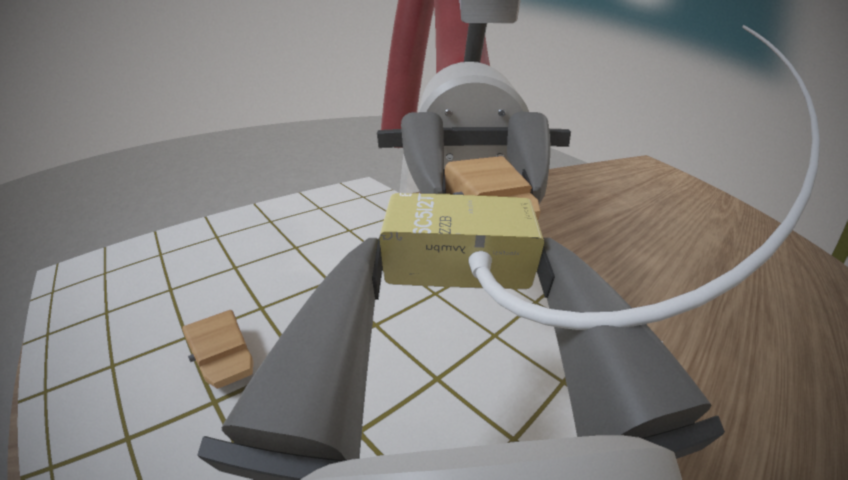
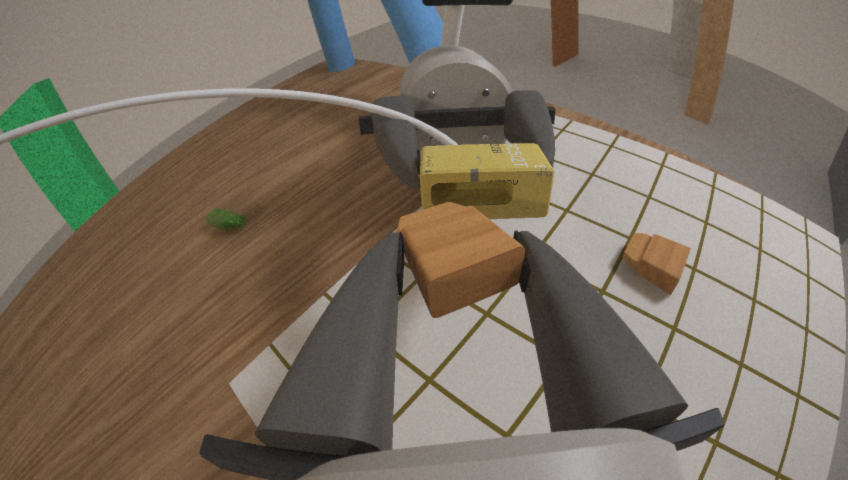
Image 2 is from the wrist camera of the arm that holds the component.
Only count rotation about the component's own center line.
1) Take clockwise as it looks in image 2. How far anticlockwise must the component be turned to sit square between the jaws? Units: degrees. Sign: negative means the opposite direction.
-5

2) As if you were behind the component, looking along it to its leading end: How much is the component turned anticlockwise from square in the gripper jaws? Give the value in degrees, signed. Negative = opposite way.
+5

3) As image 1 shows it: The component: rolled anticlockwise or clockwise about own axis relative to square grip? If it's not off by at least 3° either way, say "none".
Clockwise

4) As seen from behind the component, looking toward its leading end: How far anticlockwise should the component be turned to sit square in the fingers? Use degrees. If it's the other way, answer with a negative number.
-5
